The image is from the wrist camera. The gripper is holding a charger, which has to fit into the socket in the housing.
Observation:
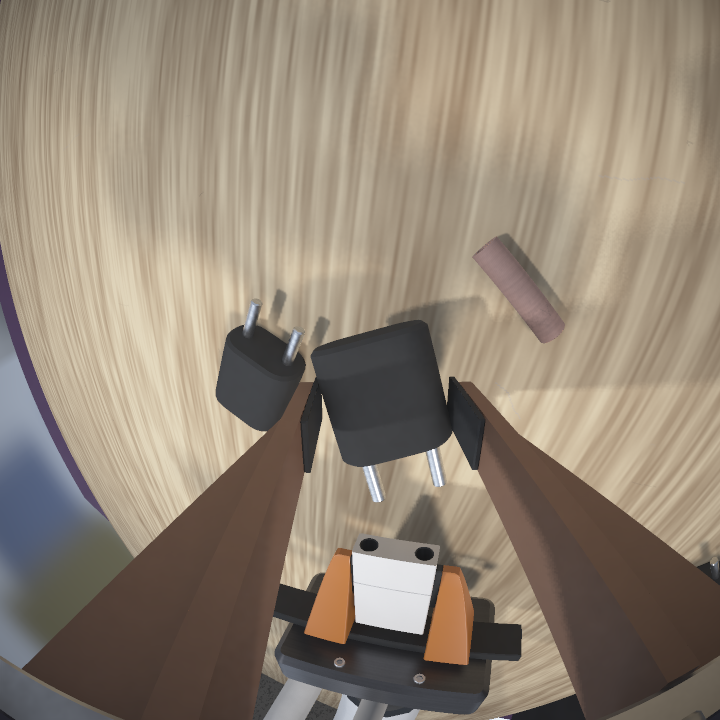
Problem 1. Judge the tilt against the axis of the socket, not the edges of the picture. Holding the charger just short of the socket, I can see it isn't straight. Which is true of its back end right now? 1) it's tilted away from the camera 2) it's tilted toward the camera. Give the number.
1
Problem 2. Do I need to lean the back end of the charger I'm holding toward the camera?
Yes.
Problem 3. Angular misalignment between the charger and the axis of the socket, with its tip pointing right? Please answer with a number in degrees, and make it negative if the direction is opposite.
+16
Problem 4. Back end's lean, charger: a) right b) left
b
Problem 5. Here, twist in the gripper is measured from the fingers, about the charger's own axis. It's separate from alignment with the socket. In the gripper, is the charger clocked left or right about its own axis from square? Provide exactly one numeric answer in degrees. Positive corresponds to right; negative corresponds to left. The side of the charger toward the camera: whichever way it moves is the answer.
-1
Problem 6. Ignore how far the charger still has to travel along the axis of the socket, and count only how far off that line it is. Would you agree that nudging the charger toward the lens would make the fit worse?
No
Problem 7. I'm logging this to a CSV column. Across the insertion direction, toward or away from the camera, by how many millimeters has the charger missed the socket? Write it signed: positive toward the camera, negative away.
-2.1
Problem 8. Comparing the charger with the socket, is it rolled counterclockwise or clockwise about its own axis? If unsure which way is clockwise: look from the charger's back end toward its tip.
Counterclockwise
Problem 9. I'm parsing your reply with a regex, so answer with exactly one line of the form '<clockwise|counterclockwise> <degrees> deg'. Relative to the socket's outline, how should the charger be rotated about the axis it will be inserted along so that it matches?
clockwise 16 deg
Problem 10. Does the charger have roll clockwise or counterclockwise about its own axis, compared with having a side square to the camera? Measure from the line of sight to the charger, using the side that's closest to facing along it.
Clockwise
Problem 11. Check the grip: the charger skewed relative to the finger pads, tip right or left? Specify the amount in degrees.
Right, 15°
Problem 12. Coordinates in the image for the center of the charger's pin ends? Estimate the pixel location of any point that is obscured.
(409, 492)
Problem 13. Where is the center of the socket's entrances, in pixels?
(396, 549)
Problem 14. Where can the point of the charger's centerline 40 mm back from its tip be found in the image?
(376, 367)
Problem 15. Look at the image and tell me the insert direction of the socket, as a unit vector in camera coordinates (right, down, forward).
[0.02, 0.94, 0.33]
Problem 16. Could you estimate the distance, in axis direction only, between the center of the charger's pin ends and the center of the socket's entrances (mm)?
24.4 mm
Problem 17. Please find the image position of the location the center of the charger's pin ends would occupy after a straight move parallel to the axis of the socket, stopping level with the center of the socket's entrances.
(405, 545)
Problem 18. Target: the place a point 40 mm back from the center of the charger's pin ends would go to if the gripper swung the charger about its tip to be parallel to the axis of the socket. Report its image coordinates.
(416, 368)
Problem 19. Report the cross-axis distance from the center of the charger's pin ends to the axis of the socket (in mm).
3.7 mm
